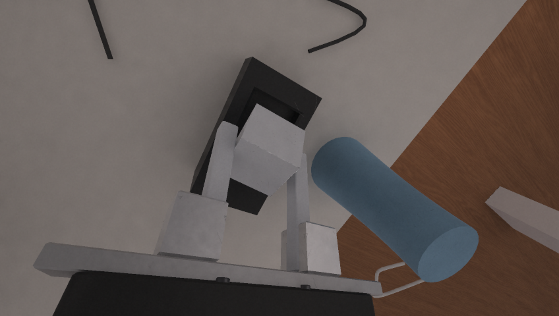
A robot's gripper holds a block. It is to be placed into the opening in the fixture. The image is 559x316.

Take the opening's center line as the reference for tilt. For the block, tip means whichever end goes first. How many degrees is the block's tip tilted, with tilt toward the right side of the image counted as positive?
22.6°

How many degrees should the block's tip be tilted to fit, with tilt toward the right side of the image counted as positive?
-22.6°

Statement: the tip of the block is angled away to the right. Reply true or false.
true

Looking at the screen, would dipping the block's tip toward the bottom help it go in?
Yes

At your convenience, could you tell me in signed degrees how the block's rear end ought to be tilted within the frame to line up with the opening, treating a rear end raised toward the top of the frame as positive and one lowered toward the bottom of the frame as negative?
+22.7°

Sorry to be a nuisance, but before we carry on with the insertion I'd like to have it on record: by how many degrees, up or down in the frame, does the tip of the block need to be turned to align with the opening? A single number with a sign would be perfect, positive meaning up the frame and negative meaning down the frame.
-22.7°

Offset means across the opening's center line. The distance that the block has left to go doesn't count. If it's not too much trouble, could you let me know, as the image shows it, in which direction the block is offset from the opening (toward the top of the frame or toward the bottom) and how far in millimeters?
Toward the bottom of the frame, 2.5 mm

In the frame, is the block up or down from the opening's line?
It's down from the line in the frame.

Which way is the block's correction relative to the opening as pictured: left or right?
Right

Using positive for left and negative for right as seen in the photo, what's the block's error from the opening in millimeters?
+1.1 mm
